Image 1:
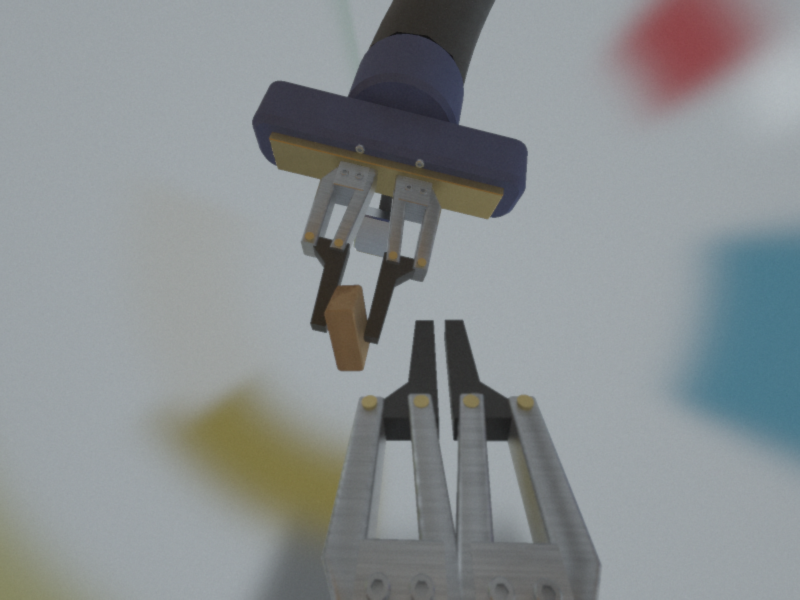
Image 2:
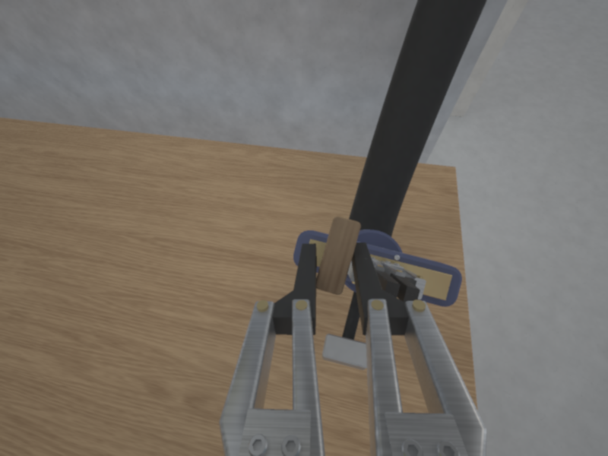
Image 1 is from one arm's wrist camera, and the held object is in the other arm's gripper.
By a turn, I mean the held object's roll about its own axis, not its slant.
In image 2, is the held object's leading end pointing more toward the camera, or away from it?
Away
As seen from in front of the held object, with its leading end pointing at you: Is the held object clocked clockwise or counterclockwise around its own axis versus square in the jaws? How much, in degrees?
Counterclockwise, 17 deg
